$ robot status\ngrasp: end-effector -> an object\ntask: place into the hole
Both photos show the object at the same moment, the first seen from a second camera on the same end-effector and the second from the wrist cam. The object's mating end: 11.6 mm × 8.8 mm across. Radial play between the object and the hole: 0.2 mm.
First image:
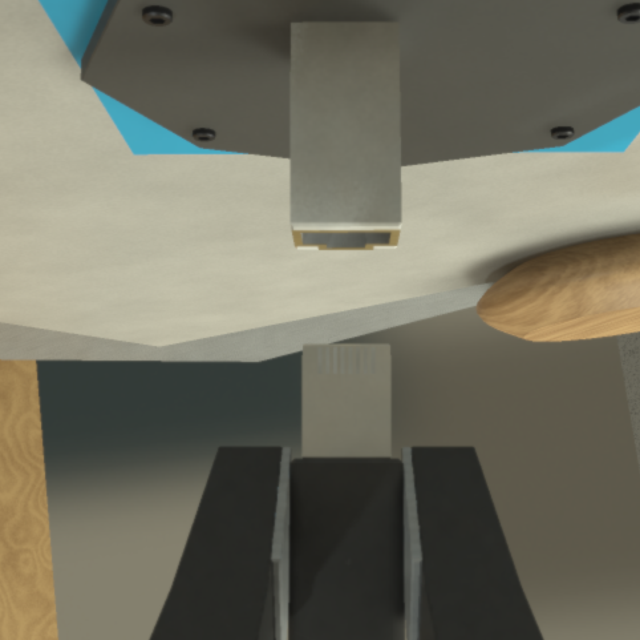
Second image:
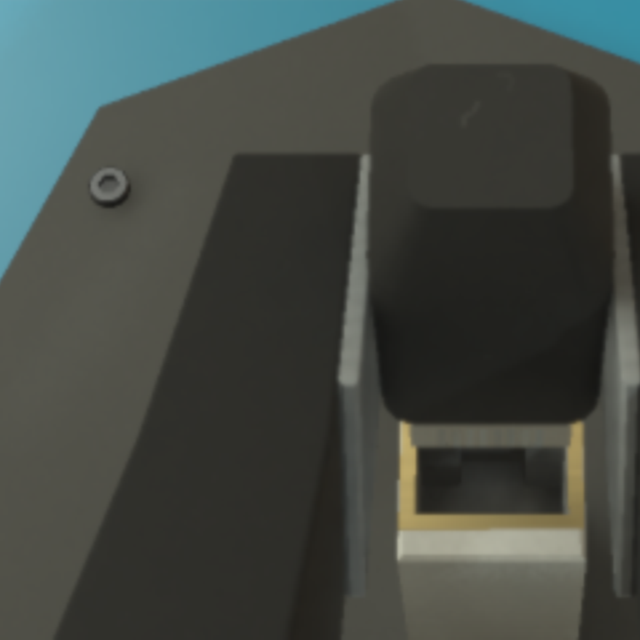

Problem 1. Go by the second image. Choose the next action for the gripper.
It's lined up and straight, so guide it straight in.
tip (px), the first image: (346, 347)
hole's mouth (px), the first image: (345, 238)
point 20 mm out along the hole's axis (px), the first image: (346, 384)
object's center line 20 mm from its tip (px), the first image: (346, 498)
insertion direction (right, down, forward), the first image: [-0.01, -0.99, 0.17]
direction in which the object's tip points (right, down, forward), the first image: [0.00, -0.99, 0.17]
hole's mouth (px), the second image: (491, 470)
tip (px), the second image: (490, 404)
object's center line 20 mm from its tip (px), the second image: (490, 296)
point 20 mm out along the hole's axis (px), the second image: (490, 379)
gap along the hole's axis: 1.50 cm
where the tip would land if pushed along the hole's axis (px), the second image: (491, 470)
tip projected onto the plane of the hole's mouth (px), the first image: (345, 238)
